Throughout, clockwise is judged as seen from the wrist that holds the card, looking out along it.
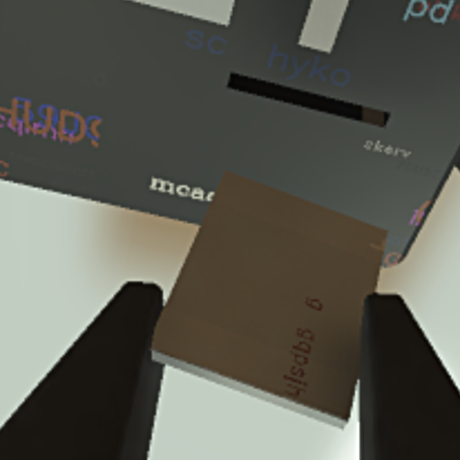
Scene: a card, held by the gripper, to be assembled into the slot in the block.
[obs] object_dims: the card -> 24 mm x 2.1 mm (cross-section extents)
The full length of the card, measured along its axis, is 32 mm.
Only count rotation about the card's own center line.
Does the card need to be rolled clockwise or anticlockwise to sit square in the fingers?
Anticlockwise
